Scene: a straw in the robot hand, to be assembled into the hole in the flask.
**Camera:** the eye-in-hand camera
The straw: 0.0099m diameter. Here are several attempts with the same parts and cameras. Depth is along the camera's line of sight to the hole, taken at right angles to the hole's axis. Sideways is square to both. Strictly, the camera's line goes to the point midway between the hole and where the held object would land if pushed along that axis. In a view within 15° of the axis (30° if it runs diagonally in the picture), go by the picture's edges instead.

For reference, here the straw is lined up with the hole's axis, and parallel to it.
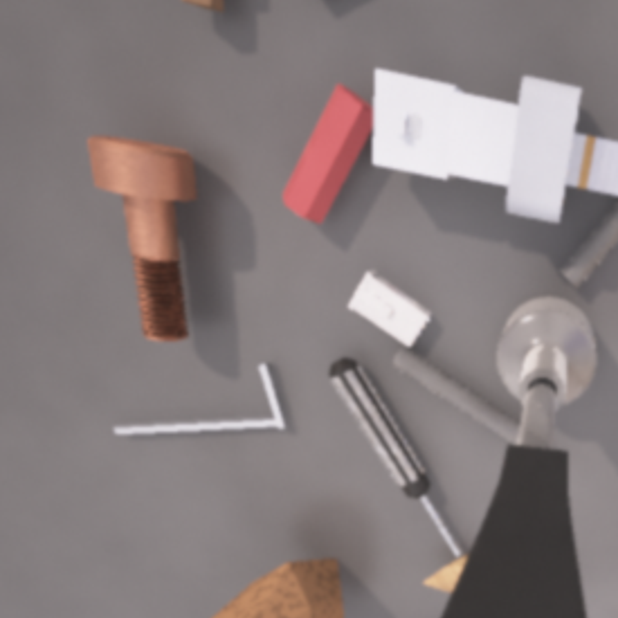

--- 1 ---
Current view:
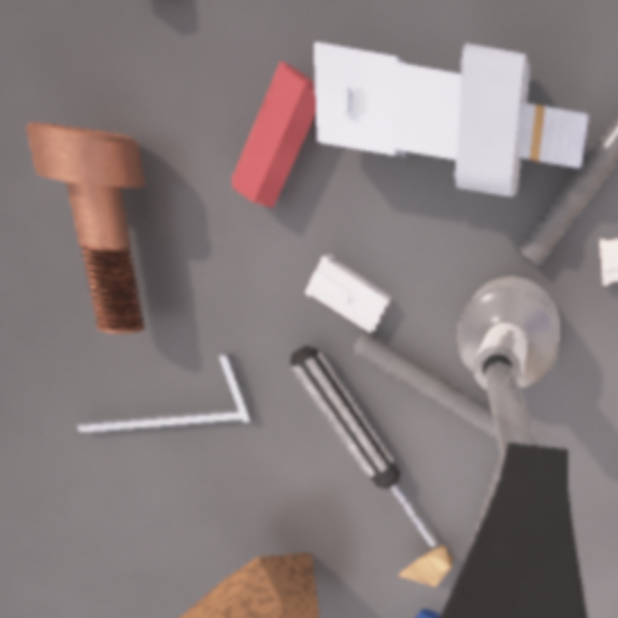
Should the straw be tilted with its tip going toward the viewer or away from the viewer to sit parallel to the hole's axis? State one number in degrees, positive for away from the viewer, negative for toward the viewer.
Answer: +2
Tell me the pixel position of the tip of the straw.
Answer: [500, 377]
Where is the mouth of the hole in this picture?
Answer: [497, 369]
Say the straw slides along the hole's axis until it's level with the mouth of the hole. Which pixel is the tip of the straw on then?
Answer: [502, 370]

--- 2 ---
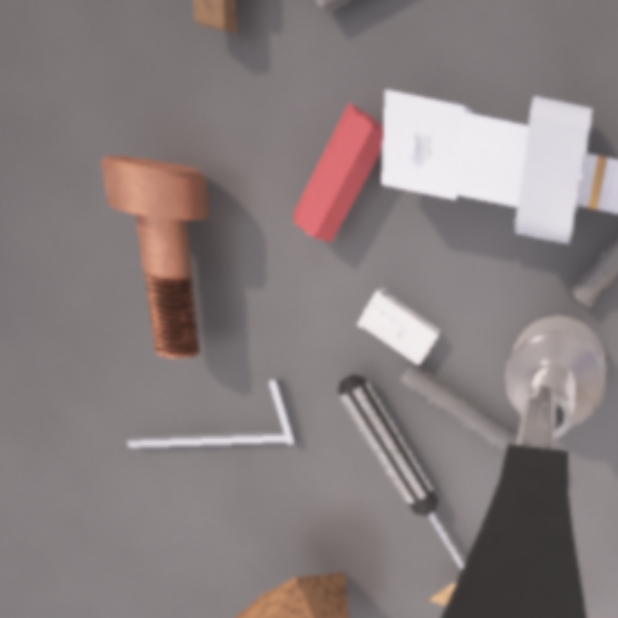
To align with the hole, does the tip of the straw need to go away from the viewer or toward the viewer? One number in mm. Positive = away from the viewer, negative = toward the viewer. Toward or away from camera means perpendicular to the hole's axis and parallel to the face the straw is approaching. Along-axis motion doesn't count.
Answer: +5.4
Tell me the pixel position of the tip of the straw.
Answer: [541, 399]
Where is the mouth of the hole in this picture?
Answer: [548, 416]
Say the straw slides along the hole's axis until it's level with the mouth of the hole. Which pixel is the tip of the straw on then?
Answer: [541, 399]
